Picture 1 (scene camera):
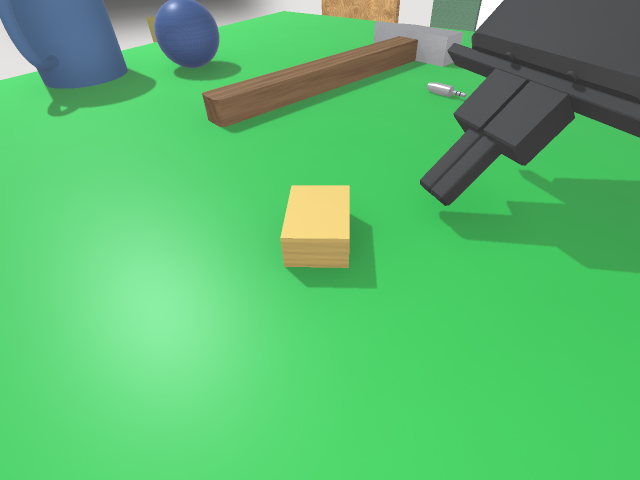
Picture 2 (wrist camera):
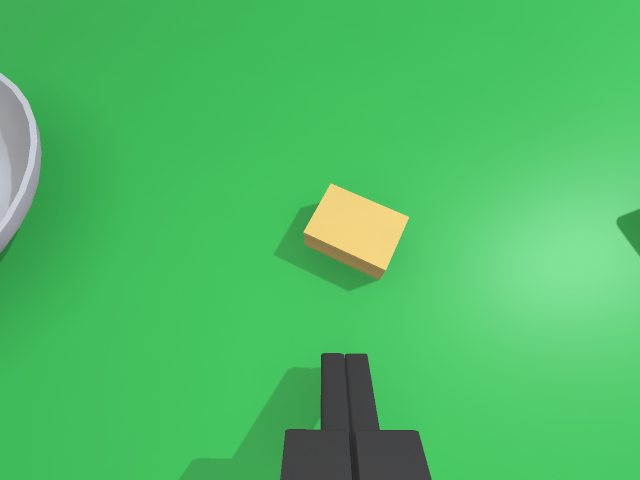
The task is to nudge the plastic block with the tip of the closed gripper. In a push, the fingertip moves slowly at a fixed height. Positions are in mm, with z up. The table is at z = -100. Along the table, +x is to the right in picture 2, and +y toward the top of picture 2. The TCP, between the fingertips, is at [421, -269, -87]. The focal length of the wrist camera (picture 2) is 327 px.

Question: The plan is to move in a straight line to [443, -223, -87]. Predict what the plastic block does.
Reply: It slides, and turns counterclockwise by about 20° (seen from above).

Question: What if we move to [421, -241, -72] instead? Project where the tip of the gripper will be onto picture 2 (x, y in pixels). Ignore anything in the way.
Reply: [344, 285]

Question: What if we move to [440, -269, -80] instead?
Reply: [392, 358]
